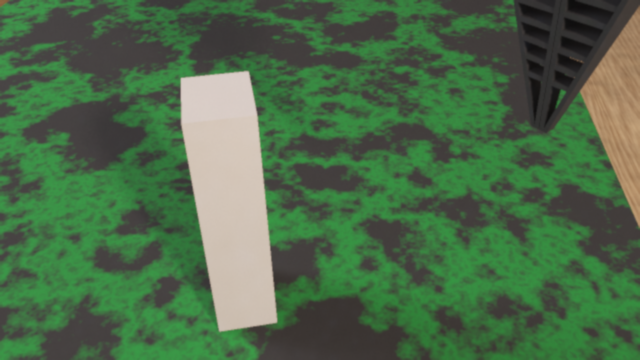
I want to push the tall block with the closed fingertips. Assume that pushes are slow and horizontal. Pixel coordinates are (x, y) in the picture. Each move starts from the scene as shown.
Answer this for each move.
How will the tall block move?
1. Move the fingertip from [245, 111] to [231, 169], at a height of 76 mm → It starts to tip over.
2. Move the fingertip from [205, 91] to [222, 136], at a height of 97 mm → It starts to tip over.
